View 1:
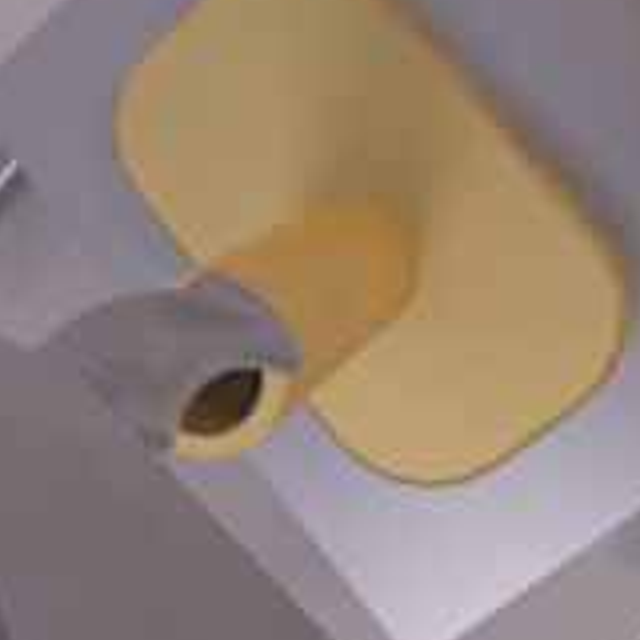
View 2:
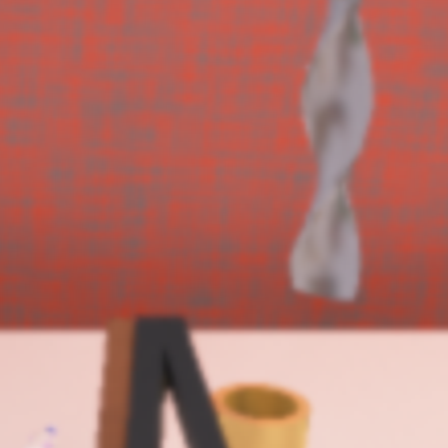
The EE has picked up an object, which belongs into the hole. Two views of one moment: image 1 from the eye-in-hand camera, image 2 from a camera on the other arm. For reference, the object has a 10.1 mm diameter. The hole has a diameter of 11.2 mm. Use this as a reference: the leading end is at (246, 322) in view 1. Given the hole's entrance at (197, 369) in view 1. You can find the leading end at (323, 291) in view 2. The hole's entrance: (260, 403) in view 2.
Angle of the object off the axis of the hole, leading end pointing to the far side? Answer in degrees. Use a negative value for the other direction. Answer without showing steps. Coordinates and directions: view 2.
-1
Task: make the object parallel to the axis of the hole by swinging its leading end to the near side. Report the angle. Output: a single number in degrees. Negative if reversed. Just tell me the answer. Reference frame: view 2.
-1
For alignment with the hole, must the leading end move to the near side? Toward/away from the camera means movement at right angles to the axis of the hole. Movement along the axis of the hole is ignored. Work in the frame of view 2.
yes
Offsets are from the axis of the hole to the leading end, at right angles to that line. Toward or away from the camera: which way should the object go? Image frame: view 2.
Toward the camera
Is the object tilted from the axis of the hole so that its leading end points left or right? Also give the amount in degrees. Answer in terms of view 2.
3° right
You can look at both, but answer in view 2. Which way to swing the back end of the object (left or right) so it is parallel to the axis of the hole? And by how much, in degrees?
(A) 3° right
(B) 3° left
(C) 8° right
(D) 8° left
A
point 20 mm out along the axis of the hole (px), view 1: (112, 428)
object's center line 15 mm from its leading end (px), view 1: (172, 359)
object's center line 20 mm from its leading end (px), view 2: (332, 160)
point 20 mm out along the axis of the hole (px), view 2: (274, 275)
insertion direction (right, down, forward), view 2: [-0.11, 0.92, 0.38]
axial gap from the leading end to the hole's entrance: 15.1 mm
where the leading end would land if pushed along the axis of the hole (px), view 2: (312, 384)
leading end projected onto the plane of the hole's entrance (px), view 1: (300, 287)
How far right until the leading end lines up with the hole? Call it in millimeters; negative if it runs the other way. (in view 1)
-8.6
